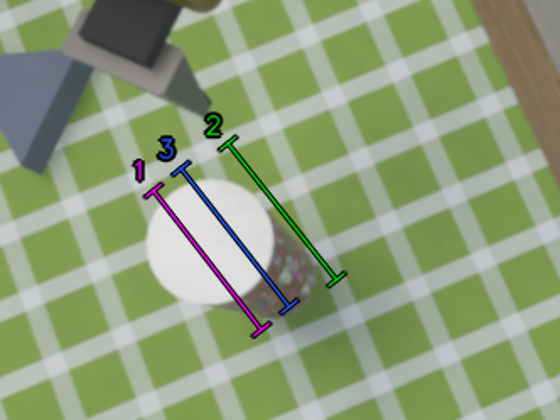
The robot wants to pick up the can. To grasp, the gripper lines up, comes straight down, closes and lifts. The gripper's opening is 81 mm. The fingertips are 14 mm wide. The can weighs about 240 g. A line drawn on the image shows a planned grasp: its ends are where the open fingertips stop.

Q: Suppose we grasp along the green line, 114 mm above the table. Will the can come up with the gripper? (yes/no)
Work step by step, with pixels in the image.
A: Open fingertips: [228, 143] and [336, 279]
Way in: clear.
The fingers overlap it by 20 mm from their tips.
They only catch its edge, so the first finger pushes it aside.
Answer: no
